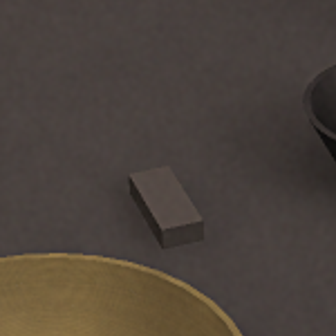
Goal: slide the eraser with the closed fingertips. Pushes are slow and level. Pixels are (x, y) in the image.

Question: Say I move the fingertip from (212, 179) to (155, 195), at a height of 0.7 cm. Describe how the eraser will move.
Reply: It slides, and turns counterclockwise by about 35° (seen from above).
